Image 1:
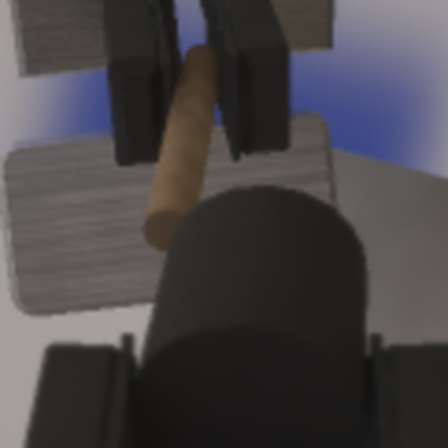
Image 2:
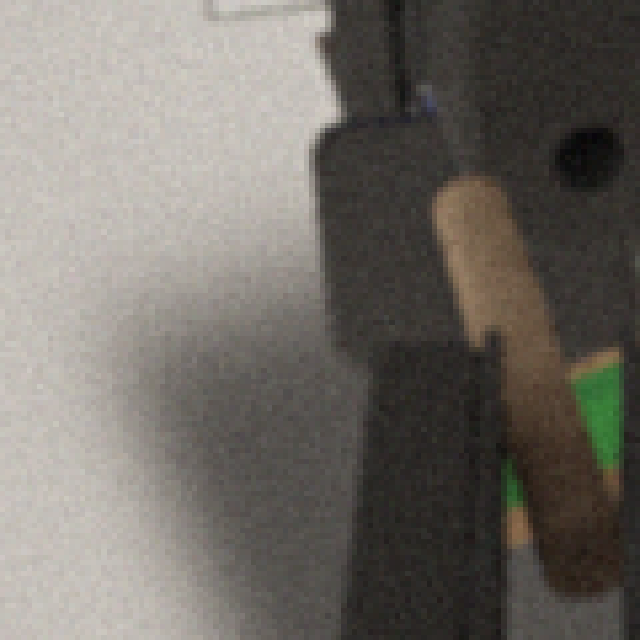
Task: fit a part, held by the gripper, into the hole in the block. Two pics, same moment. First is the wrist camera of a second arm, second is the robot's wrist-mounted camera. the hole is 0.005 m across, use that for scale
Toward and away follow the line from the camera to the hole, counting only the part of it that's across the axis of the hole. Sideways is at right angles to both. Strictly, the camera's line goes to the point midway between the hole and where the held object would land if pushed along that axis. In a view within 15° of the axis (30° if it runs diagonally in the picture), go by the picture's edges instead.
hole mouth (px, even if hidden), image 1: (269, 261)
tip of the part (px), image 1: (168, 231)
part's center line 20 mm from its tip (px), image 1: (192, 115)
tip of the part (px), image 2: (470, 207)
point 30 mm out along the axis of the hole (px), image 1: (291, 96)
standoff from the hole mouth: 5.3 mm
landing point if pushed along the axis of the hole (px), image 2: (454, 166)
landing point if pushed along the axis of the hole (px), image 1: (159, 266)

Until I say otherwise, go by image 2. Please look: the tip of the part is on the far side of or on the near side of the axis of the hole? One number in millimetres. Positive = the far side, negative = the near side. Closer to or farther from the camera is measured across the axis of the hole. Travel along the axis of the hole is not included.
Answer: -3.9

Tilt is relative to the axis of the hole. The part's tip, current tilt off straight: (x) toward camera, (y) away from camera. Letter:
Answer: x

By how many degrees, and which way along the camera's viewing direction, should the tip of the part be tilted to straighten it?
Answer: 2° away from the camera

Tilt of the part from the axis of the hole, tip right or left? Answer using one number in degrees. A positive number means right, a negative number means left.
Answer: 2

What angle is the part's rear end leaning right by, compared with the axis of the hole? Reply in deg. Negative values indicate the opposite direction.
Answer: -2
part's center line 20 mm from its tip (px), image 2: (537, 412)
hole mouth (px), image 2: (590, 159)

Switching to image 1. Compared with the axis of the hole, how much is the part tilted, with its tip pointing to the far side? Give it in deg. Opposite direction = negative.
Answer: 2

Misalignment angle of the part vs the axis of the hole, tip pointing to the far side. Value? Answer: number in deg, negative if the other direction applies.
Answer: 2
